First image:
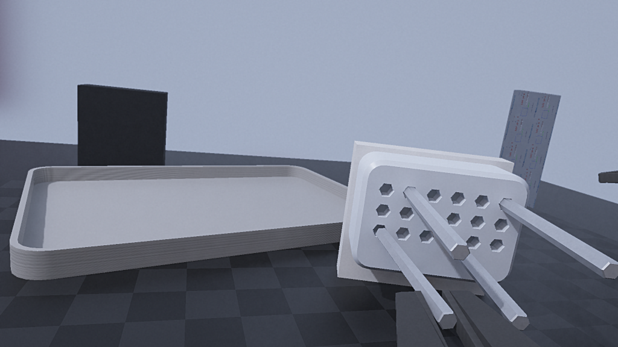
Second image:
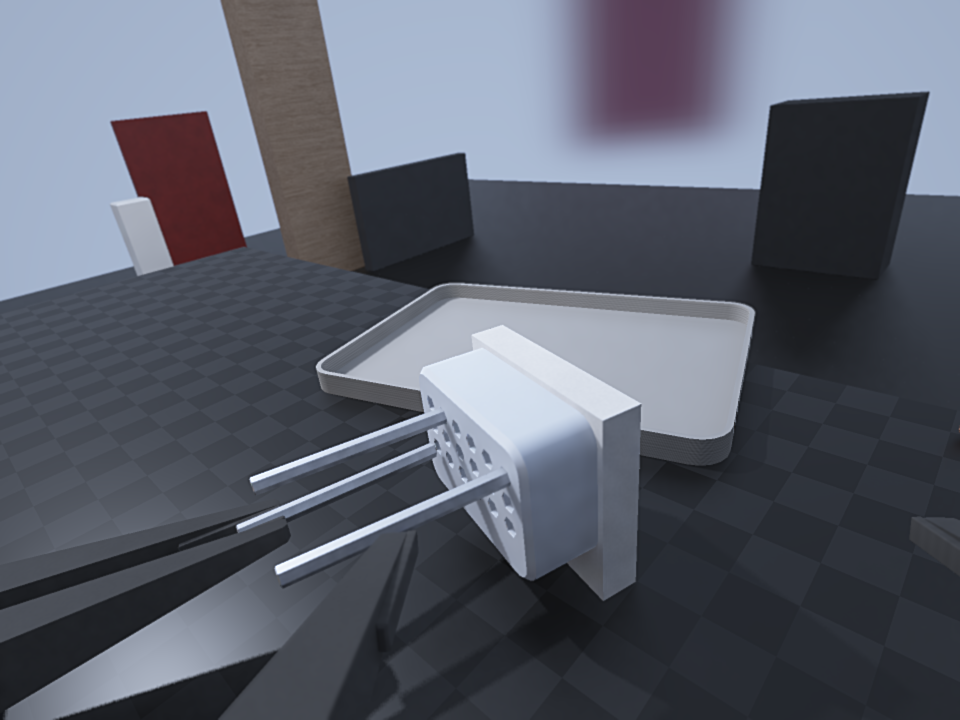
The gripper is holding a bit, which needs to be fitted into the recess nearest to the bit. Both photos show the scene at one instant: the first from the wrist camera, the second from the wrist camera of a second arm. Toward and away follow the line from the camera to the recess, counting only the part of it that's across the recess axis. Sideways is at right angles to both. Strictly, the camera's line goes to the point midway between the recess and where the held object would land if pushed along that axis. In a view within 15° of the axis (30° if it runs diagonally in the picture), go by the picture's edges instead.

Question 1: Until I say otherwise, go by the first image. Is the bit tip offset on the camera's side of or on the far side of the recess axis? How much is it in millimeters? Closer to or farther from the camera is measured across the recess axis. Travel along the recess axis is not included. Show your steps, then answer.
The first image: leading end at (381, 233), recess at (379, 231)
The second image: leading end at (434, 449), recess at (437, 446)
Let g be the gap along the axis, d the offset away from the first image's camera, and s the offset to the right in the first image
s ≈ 0.2 mm
In the first image it looks 1.1 mm out along the axis: 0.37 g + 0.93 d = 1.1
In the second image it looks 1.5 mm out along the axis: 0.96 g + 0.03 d - 0.28 s = 1.5
Solving: g = 1.6 mm, d = 0.5 mm
So: far side, 0.5 mm
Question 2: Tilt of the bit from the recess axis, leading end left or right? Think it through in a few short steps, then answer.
Leading end at (381, 233)
50 mm back along its center line: (428, 295)
If it were straight, that would be at (408, 300)
The difference has a component of 20.3 px right
At about 3.84 px/mm, that's 20.3 / 3.84 = 5.3 mm
Its rear end leans asin(5.3 / 50) = 6° that way, so its leading end points left
So: left
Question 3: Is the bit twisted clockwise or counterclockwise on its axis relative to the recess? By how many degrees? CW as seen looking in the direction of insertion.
counterclockwise, 10°
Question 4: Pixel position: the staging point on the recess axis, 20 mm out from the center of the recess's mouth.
(388, 251)
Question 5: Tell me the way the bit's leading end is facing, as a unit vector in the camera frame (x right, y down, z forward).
[-0.06, -0.18, 0.98]
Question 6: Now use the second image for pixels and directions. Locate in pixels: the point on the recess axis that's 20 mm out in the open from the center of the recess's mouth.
(381, 468)
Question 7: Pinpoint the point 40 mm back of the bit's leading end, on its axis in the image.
(317, 500)
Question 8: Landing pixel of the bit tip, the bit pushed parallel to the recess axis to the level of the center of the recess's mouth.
(438, 447)
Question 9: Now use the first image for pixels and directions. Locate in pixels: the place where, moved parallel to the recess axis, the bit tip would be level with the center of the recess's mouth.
(381, 231)
